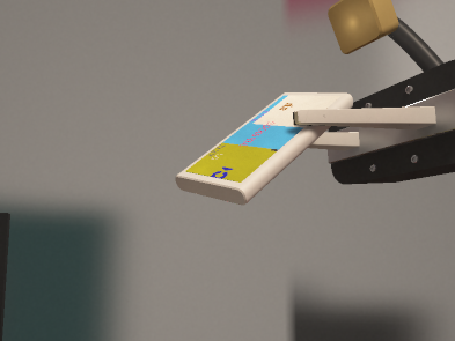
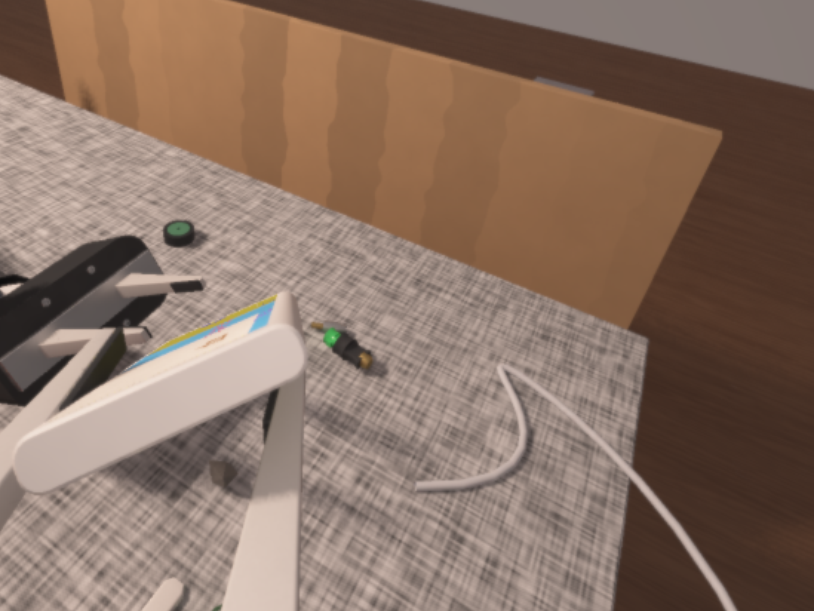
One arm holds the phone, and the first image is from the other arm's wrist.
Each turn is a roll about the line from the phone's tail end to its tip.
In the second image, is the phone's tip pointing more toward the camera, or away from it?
Away

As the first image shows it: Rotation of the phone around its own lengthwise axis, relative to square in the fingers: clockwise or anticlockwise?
Clockwise
